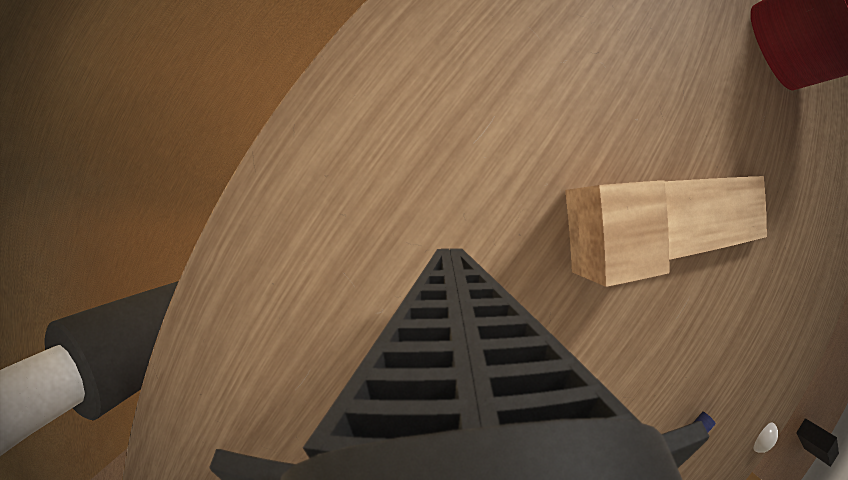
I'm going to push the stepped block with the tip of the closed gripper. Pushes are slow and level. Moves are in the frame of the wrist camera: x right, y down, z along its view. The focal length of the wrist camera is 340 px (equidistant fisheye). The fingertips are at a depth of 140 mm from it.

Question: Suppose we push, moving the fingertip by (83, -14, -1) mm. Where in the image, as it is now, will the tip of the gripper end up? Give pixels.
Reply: (625, 233)

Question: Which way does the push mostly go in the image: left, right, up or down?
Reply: right

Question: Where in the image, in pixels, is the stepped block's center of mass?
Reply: (673, 220)

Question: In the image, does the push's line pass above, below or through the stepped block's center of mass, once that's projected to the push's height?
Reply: Through it

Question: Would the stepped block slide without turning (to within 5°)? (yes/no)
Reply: yes
